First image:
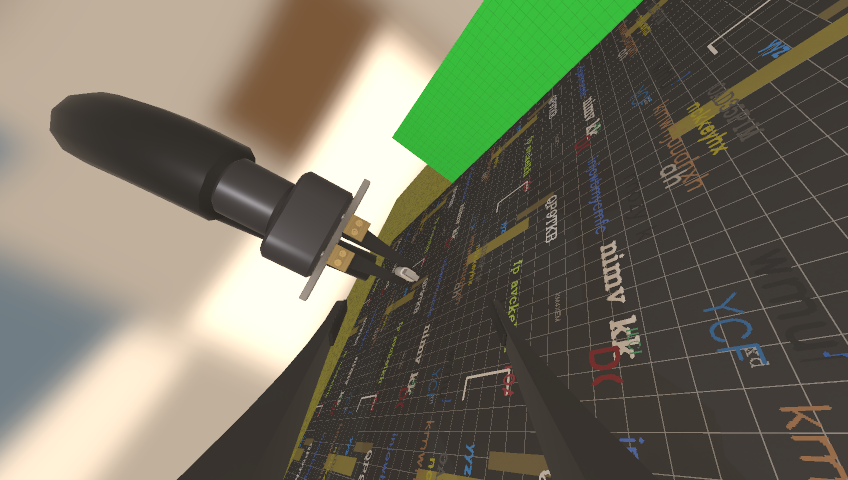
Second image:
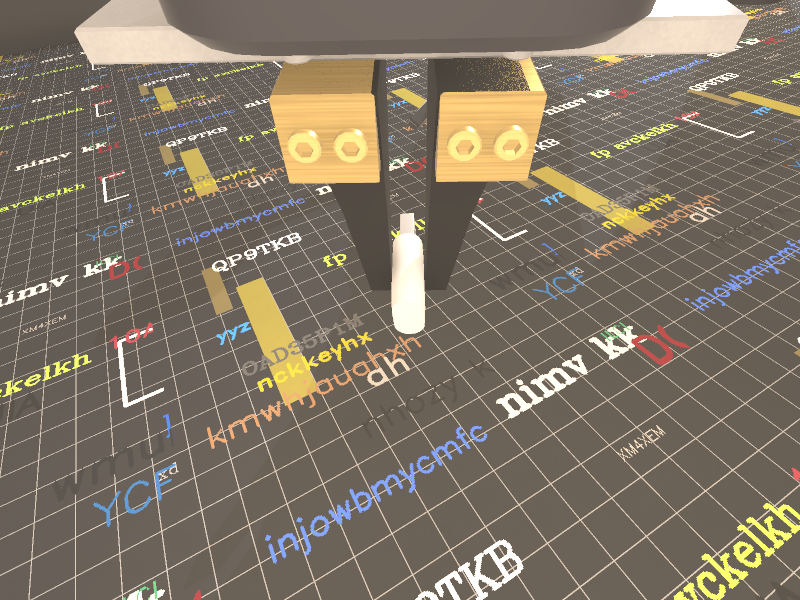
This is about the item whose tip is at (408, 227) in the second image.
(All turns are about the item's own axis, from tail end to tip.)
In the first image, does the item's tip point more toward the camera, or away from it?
Toward

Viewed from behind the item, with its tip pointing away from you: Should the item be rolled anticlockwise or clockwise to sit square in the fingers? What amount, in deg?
Clockwise, 5 deg

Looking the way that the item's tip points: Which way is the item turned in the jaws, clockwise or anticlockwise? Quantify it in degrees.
Anticlockwise, 5 deg

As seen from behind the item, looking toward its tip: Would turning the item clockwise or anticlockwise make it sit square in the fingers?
Clockwise
